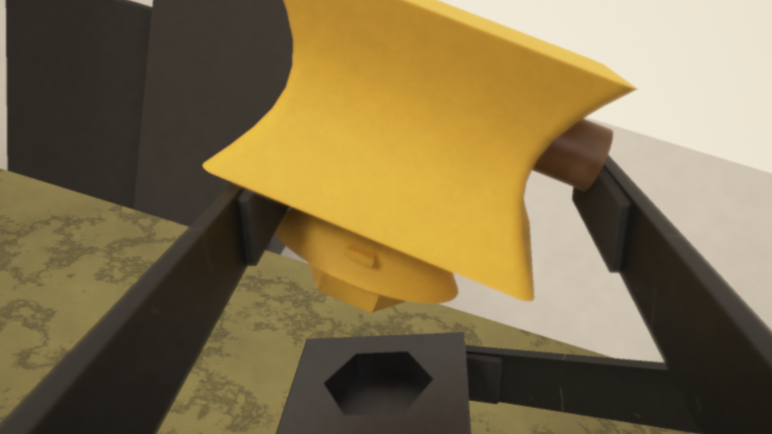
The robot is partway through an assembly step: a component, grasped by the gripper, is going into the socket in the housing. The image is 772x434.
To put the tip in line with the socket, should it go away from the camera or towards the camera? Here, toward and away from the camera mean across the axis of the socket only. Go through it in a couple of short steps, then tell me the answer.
Tip at [355, 281], socket at [378, 381]
Gap along the axis ≈ 19.4 mm
Pushed straight in, it lands at [366, 365]
Its miss has a component of 17.2 px away from the camera
Scale that way ≈ 3.1 px/mm
Offset = 17.2 / 3.1 = 5.5 mm
Answer: towards
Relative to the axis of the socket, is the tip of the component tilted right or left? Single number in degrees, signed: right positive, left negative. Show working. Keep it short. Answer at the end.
Tip at [355, 281]
50 mm back along its center line: [450, 30]
If it were straight, that would be at [321, 14]
The difference has a component of 126.6 px right
At about 6.04 px/mm, that's 126.6 / 6.04 = 21.0 mm
Its back end leans asin(21.0 / 50) = 25° that way, so its tip points left
Answer: -25
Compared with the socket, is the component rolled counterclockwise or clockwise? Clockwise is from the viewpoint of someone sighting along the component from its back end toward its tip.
clockwise
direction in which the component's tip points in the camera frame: [-0.34, 0.88, 0.33]
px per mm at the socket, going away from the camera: 3.2
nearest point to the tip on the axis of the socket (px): [367, 294]
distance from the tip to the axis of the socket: 5.9 mm
